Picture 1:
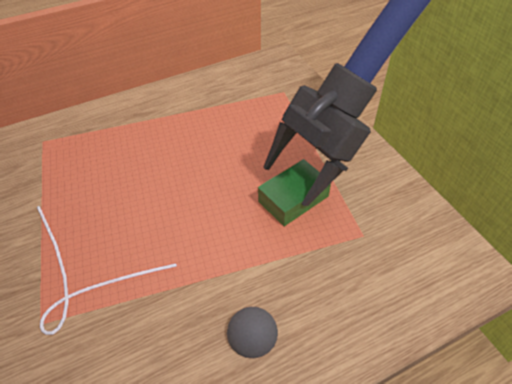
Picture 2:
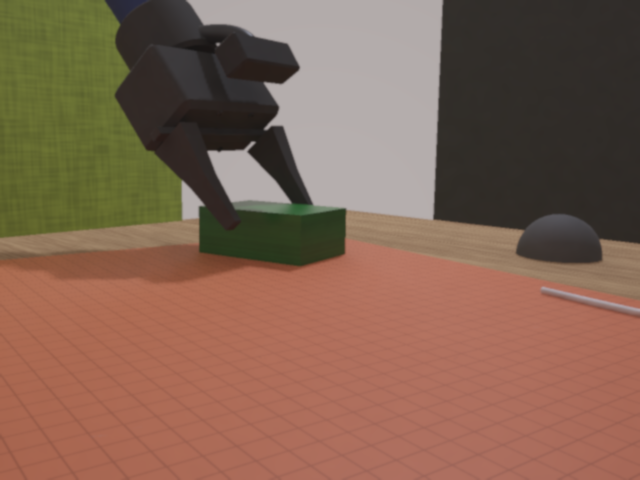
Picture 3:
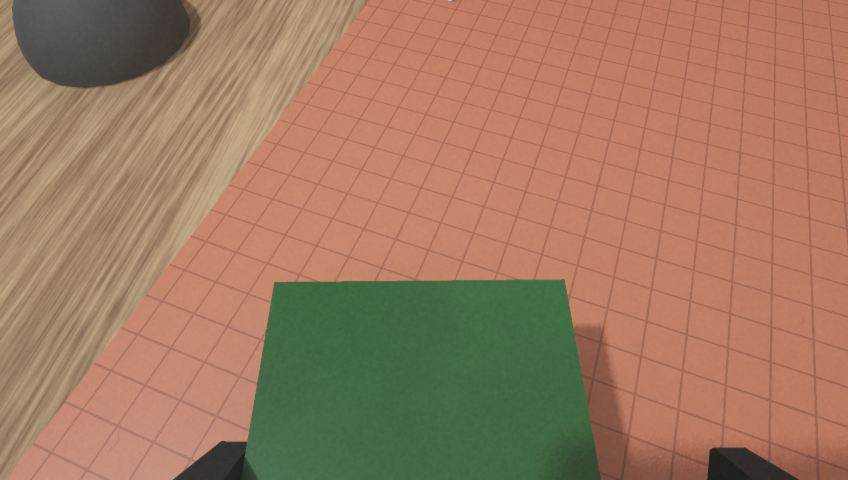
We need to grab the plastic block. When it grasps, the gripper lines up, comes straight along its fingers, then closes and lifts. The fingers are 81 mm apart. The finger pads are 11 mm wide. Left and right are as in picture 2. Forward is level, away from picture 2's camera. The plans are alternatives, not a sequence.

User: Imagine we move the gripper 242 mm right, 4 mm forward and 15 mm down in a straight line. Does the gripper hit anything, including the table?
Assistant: Yes

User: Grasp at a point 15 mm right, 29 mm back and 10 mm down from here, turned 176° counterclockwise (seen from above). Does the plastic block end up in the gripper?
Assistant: No

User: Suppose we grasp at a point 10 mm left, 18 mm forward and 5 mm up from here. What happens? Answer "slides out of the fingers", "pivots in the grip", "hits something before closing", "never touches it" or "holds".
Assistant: holds

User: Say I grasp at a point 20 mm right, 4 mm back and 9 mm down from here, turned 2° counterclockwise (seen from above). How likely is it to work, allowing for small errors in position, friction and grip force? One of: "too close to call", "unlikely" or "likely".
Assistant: likely

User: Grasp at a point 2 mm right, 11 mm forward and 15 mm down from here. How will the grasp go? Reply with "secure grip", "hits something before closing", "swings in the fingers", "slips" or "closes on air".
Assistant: secure grip

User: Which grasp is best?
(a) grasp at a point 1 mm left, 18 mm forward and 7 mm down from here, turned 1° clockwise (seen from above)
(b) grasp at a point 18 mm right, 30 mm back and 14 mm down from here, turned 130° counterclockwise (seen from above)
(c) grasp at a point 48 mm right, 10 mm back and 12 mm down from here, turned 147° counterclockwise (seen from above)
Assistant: (a)

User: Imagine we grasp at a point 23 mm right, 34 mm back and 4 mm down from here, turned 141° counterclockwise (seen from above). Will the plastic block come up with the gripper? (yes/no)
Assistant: no

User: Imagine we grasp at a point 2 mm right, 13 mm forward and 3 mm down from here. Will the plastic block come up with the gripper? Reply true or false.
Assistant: true

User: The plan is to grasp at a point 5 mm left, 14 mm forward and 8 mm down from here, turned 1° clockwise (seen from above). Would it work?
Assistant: Yes
